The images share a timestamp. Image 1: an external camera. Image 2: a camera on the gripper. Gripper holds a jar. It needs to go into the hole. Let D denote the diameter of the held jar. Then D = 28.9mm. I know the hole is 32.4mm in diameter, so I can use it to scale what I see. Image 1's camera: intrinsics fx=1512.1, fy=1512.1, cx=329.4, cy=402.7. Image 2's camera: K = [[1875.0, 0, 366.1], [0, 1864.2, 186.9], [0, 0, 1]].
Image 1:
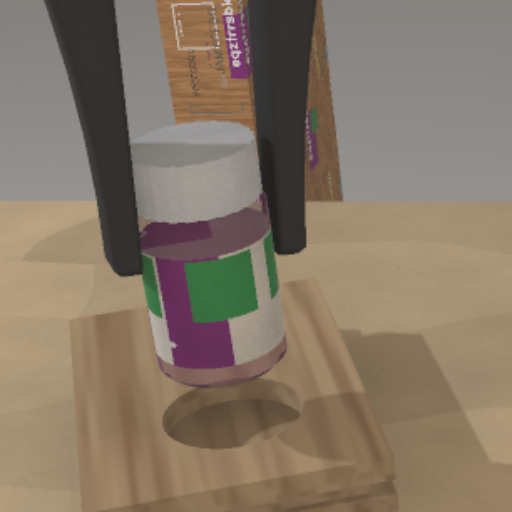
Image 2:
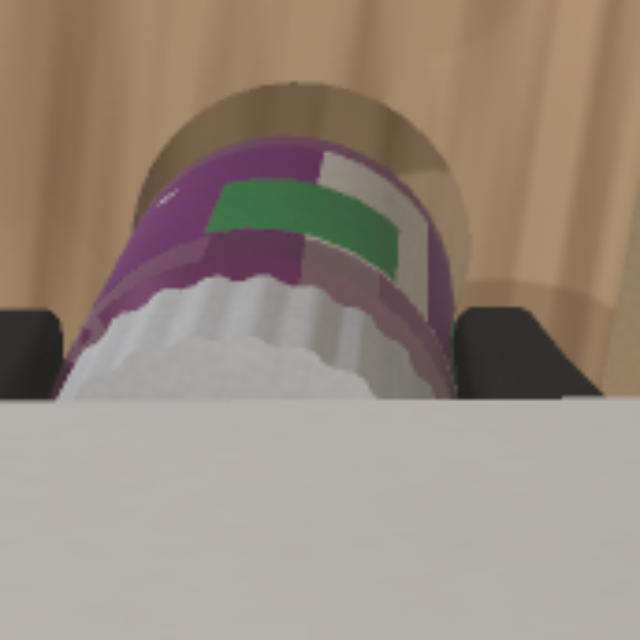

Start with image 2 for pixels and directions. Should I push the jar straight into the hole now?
Yes. It's lined up and straight, so guide it straight in.
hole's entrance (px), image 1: (232, 411)
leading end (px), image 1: (223, 361)
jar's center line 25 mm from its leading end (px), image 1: (207, 258)
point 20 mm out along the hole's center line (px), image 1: (220, 333)
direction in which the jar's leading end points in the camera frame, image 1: [0.11, 0.87, 0.49]
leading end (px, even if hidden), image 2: (289, 287)
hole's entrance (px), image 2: (300, 247)
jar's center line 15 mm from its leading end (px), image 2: (276, 345)
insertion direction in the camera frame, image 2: [0.03, -0.26, 0.97]
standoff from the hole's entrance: 13 mm
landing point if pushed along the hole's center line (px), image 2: (299, 245)
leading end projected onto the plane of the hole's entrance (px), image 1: (231, 411)
